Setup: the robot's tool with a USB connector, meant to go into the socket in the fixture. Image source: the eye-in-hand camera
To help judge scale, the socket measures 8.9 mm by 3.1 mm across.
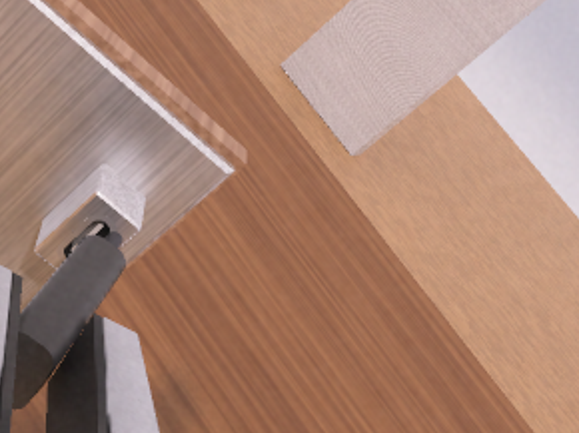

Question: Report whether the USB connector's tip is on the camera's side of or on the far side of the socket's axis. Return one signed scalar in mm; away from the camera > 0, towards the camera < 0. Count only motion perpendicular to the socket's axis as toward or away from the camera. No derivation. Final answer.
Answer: +1.1
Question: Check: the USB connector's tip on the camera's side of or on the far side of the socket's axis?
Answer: Far side
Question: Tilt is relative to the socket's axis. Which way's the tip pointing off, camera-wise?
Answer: Away from the camera.
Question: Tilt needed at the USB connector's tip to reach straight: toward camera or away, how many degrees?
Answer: Toward, 8°
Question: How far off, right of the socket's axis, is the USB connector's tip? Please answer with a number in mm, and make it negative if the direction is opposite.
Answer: +3.1
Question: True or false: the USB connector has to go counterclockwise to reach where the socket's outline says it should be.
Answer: False.
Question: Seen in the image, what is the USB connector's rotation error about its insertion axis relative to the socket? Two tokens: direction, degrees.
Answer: anticlockwise 12
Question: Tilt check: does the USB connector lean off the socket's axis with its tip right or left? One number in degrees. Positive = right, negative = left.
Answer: +11
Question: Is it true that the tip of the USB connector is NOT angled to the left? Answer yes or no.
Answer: yes
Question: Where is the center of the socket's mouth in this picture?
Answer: [86, 240]
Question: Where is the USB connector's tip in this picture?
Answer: [105, 253]
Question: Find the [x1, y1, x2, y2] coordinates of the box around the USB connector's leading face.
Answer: [87, 231, 123, 274]
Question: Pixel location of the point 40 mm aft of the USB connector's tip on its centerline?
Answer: [17, 369]
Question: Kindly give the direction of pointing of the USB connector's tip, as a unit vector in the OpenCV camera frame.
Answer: [0.29, -0.30, 0.91]
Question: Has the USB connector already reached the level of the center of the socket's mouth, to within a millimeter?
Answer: Yes
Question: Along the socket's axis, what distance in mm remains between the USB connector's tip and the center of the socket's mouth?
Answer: 0.6 mm
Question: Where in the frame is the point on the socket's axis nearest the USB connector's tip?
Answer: [86, 242]
